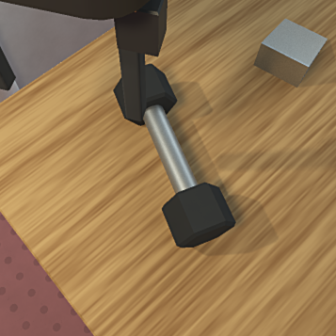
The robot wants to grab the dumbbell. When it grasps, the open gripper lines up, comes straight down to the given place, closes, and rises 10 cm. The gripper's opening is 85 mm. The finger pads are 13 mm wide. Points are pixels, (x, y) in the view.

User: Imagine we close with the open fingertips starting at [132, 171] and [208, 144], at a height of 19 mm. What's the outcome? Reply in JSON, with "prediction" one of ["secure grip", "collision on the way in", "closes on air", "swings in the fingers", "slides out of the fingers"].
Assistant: {"prediction": "secure grip"}
